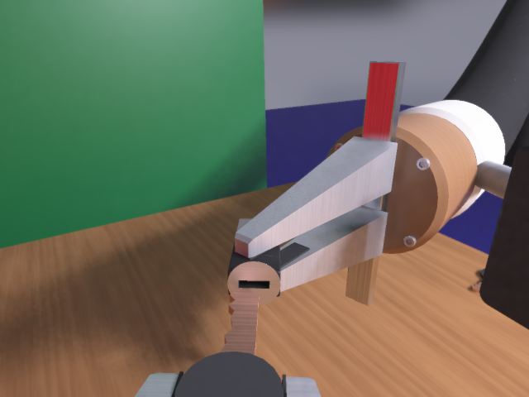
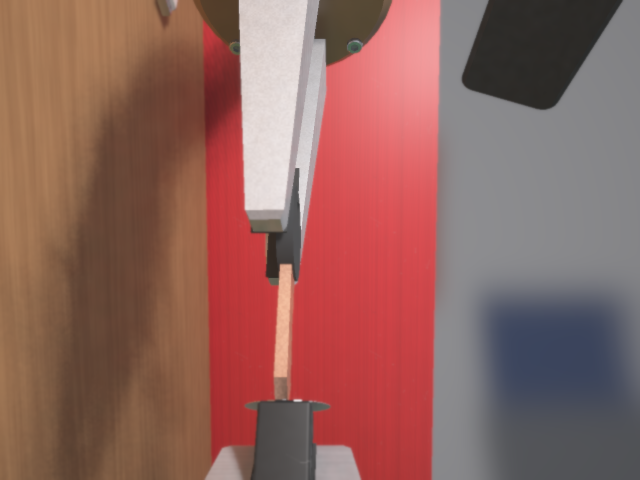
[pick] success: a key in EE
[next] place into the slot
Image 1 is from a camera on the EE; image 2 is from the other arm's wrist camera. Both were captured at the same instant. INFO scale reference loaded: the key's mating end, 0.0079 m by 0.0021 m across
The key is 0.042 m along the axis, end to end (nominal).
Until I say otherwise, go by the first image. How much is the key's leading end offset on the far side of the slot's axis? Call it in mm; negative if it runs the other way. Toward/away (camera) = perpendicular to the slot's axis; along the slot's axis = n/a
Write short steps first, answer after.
The first image: leading end at (244, 291), slot at (254, 284)
The second image: leading end at (282, 400), slot at (287, 406)
Let g be the gap along the axis, d the offset away from the first image's camera, and s the offset to the right in the first image
s ≈ -2.4 mm
In the first image it looks 2.0 mm out along the axis: 0.56 g + 0.83 d + 0.02 s = 2.0
In the second image it looks 1.1 mm out along the axis: 0.99 g - 0.03 d + 0.13 s = 1.1
Solving: g = 1.5 mm, d = 1.5 mm
So: 1.5
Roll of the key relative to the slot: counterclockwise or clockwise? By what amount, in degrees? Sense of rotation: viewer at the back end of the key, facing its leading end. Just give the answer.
1° clockwise
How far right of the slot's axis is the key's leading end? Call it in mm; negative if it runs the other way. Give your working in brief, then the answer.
Leading end at (244, 291), slot at (254, 284)
Gap along the axis ≈ 1.5 mm
Pushed straight in, it lands at (244, 288)
Its miss has a component of 9.0 px left
Scale that way ≈ 3.8 px/mm
Offset = 9.0 / 3.8 = 2.4 mm
So: -2.4
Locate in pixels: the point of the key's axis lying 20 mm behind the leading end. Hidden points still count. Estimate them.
(236, 348)
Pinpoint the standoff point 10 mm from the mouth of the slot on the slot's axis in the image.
(251, 308)
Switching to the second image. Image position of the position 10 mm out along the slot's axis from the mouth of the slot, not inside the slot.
(290, 346)
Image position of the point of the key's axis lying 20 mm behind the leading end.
(287, 289)
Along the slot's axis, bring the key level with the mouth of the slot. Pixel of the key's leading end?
(281, 409)
